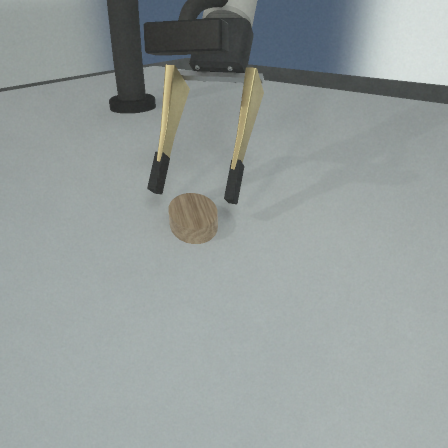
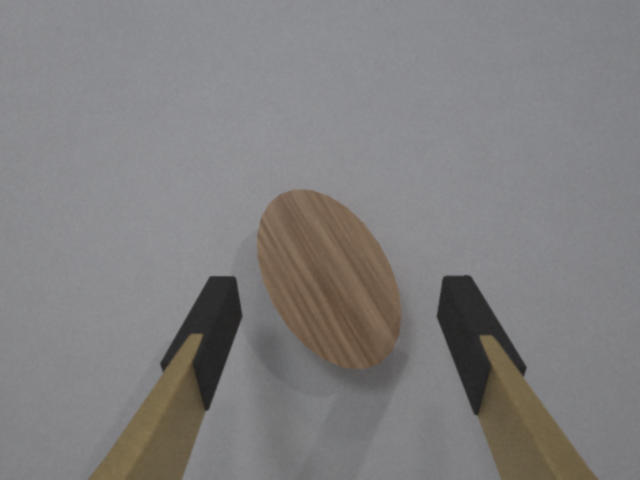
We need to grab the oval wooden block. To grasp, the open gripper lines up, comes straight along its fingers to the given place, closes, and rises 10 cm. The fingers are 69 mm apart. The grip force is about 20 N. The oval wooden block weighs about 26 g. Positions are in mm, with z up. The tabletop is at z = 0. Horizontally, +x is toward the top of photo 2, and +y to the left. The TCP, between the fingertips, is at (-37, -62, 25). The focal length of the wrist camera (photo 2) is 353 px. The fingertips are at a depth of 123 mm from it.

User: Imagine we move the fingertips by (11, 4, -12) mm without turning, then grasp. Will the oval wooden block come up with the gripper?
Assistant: Yes.

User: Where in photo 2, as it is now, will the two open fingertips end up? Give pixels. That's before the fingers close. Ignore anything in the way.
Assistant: (238, 271) and (417, 271)

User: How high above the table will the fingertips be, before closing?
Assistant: 13 mm
